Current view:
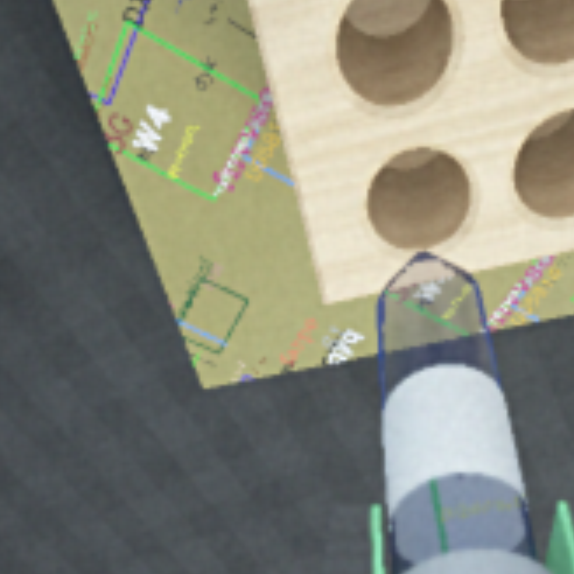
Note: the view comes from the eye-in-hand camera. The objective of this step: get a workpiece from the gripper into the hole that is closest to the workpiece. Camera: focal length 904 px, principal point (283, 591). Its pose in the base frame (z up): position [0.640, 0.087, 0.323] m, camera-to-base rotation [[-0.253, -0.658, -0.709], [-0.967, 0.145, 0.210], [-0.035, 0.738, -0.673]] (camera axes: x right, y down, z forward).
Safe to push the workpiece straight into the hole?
Yes. It's lined up and straight, so slide it straight in.
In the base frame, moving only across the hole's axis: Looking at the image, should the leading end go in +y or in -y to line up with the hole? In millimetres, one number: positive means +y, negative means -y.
-1.0
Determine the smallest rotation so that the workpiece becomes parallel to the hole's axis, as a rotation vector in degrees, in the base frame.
[0, 0, 0]
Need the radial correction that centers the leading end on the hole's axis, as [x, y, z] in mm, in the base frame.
[0.8, -1.0, 0.0]
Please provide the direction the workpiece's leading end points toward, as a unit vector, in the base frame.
[0.00, 0.00, -1.00]
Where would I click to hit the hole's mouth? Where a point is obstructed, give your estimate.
(419, 205)
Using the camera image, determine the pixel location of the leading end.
(422, 262)
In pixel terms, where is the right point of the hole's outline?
(471, 193)
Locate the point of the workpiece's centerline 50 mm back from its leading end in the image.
(441, 402)
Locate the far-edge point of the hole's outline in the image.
(425, 253)
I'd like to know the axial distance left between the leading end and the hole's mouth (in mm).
25.2 mm
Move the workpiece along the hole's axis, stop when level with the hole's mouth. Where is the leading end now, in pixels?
(415, 209)
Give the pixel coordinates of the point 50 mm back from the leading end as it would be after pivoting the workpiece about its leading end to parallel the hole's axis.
(441, 402)
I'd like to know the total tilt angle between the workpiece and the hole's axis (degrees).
0°
